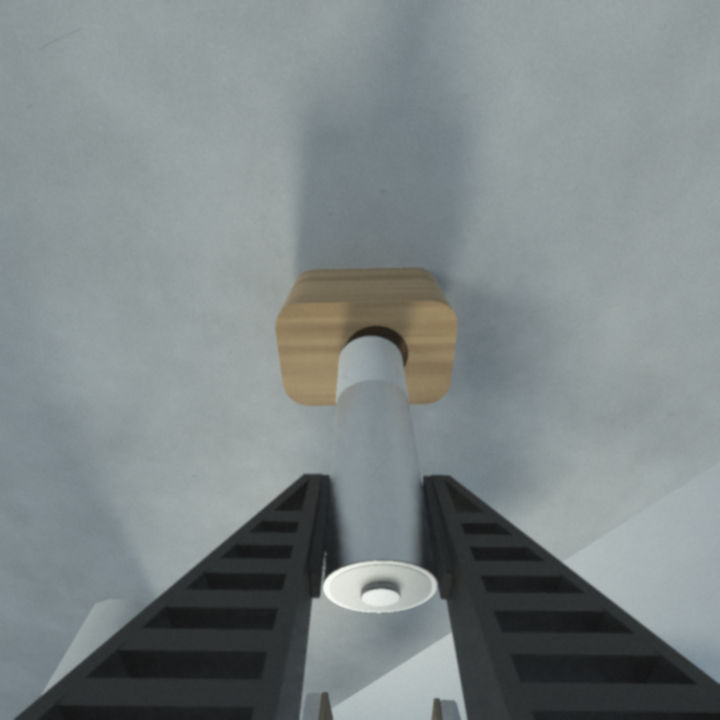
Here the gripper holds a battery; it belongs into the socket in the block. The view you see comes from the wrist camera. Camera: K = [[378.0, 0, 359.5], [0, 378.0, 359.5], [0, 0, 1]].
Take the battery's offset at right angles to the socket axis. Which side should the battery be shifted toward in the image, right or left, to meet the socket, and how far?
Right, 1.9 mm

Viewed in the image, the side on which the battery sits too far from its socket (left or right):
Left

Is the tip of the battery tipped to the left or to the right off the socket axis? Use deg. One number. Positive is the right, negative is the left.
0

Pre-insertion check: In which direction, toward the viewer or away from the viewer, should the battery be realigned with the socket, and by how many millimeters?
Toward the viewer, 1.4 mm

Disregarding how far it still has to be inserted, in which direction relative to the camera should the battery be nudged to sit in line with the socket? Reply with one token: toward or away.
toward

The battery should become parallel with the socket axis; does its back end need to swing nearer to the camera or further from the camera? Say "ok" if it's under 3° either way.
Nearer

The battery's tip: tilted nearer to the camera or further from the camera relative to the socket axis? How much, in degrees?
7° nearer
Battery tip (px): [370, 362]
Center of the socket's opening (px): [375, 355]
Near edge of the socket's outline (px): [374, 325]
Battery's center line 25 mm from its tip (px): [372, 415]
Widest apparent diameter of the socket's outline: 65 px
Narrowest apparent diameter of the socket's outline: 57 px
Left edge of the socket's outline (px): [343, 356]
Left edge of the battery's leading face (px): [339, 363]
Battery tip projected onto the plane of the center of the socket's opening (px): [370, 359]
